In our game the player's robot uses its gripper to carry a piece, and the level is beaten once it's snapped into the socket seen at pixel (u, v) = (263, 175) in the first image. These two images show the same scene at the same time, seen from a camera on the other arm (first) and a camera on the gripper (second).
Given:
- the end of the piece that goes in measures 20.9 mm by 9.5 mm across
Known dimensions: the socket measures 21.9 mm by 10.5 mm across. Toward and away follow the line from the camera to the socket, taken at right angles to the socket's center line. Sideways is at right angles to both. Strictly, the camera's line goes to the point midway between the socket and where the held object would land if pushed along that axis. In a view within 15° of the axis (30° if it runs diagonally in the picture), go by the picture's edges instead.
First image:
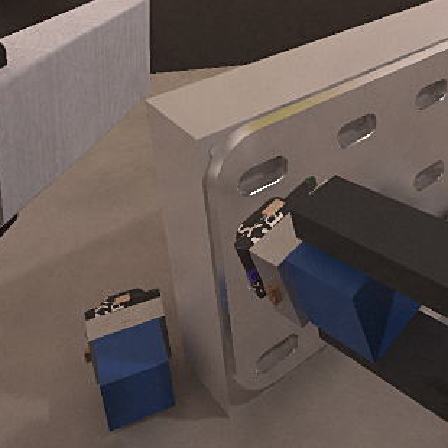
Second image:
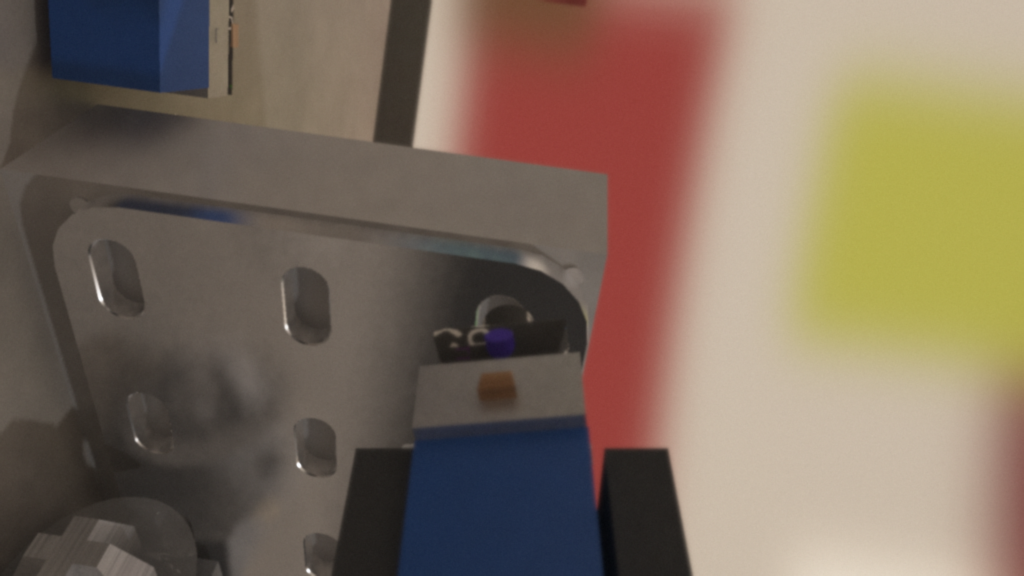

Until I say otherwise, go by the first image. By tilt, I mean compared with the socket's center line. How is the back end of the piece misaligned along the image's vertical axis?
Tilted up
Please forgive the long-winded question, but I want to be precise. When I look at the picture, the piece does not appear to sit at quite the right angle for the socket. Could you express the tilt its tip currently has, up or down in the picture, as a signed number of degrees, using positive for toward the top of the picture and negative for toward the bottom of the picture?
-8°
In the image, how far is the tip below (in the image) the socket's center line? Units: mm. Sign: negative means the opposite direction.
13
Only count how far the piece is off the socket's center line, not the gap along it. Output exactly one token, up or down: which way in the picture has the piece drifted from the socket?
down
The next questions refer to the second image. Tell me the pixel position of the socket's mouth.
(498, 335)
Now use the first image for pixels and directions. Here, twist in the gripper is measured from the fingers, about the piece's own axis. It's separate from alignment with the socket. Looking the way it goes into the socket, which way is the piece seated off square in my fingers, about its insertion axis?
Counterclockwise
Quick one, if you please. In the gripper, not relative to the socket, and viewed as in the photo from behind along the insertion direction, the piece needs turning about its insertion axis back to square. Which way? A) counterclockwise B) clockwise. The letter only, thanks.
B
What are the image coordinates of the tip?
(259, 221)
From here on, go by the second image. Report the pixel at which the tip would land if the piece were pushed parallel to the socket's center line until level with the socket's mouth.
(523, 271)
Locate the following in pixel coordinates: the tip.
(511, 343)
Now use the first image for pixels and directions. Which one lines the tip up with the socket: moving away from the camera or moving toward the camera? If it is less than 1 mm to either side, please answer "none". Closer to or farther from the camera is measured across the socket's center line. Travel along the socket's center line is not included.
Away
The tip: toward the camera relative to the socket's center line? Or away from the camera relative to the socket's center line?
Toward
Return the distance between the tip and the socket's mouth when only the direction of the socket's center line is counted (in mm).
25 mm
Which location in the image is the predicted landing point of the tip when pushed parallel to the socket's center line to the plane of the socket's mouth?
(219, 187)
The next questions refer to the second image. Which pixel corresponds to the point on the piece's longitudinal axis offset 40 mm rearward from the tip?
(511, 530)
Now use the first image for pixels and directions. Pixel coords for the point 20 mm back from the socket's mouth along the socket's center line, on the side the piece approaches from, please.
(296, 199)
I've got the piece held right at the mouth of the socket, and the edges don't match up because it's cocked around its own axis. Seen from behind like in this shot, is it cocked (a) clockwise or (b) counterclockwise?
b
